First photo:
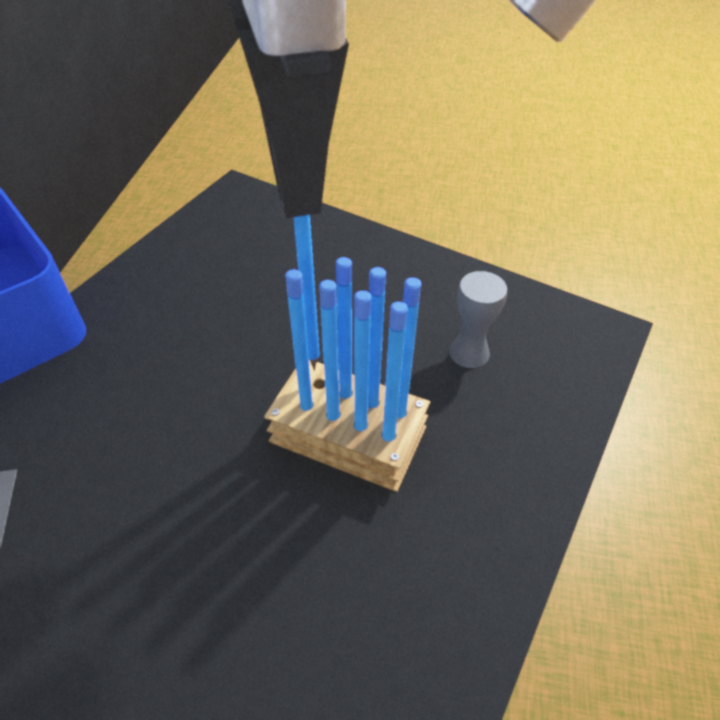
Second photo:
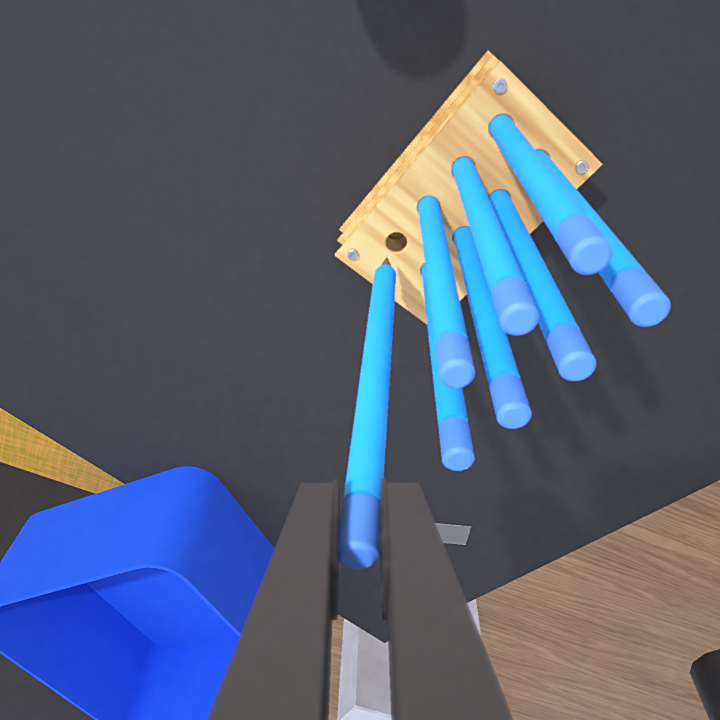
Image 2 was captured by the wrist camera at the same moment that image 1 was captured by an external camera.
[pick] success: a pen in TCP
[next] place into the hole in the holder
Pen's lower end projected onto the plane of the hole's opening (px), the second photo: [386, 248]
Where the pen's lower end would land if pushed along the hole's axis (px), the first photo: [315, 379]
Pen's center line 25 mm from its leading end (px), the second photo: [384, 286]
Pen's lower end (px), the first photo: [314, 370]
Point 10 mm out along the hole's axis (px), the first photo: [318, 374]
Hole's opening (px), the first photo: [319, 383]
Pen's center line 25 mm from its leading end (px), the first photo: [312, 344]
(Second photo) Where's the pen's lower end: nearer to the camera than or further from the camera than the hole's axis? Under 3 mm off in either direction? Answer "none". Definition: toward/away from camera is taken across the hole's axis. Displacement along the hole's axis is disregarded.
none
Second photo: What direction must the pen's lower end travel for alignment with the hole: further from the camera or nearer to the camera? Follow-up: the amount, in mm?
2.1 mm nearer
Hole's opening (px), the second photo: [396, 243]
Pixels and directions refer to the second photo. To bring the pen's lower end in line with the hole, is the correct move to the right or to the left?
Right
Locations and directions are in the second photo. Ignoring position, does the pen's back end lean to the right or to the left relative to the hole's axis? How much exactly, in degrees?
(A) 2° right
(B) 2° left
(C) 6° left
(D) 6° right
B
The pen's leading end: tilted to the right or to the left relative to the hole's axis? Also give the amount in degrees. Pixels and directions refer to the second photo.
2° right
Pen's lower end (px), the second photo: [386, 258]
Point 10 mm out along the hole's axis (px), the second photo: [396, 253]
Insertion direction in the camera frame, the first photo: [-0.01, 0.65, 0.76]
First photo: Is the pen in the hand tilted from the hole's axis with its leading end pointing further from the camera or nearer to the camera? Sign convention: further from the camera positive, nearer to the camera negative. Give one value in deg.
-2
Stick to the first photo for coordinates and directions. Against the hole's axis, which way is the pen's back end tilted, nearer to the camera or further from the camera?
Further
